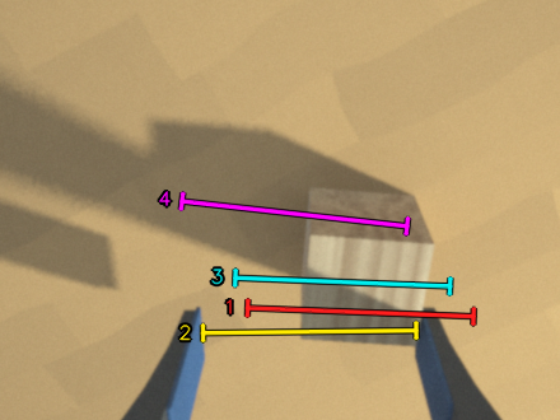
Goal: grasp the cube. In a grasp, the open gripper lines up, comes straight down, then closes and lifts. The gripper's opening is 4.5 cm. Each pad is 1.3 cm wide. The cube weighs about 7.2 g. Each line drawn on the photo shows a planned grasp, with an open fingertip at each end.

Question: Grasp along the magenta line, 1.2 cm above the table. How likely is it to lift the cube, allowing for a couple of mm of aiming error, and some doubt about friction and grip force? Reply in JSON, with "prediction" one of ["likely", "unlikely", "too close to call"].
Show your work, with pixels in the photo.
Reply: Open fingertips: (182, 201) and (407, 226)
Way in: a finger hits the cube at (410, 281).
Answer: {"prediction": "unlikely"}
